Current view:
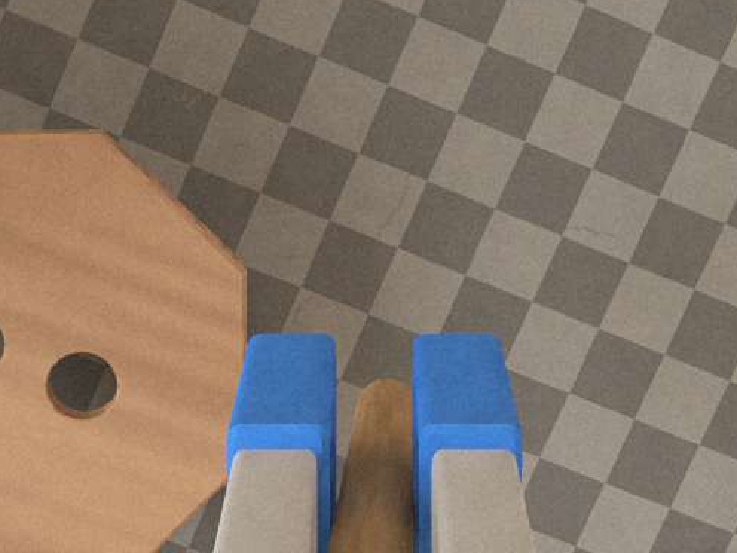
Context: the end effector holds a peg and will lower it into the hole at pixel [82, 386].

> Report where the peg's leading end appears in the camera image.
(386, 408)
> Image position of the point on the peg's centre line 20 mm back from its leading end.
(380, 459)
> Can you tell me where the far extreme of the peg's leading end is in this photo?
(383, 438)
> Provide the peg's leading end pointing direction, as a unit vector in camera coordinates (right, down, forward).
[0.03, 0.04, 1.00]
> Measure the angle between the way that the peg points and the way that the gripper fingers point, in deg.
10
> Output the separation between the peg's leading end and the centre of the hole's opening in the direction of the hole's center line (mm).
7
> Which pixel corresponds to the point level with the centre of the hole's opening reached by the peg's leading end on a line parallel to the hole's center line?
(381, 380)
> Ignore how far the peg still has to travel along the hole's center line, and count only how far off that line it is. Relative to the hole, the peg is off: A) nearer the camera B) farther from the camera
A
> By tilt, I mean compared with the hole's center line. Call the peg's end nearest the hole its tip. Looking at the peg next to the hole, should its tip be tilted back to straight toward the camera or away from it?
Its tip should be tilted back toward the camera.
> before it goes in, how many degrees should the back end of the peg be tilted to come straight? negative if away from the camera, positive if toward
-10°
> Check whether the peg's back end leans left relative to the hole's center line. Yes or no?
yes
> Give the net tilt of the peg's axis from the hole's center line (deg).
12
